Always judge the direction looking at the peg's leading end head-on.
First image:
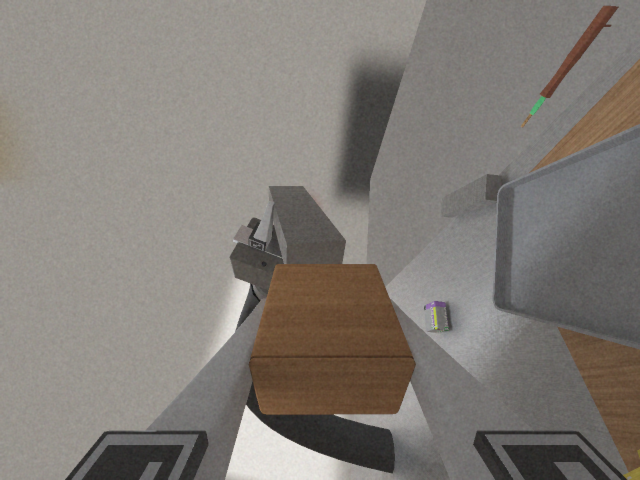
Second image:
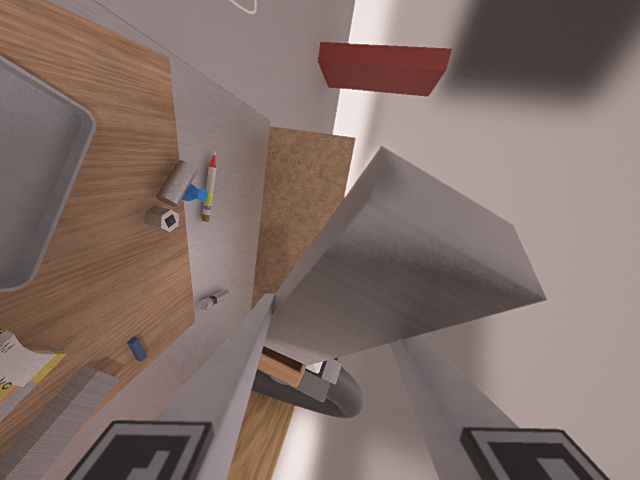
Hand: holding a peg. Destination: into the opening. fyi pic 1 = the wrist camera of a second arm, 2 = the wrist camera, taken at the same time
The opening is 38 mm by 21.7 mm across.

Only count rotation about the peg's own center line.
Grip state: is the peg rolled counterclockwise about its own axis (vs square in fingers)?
yes
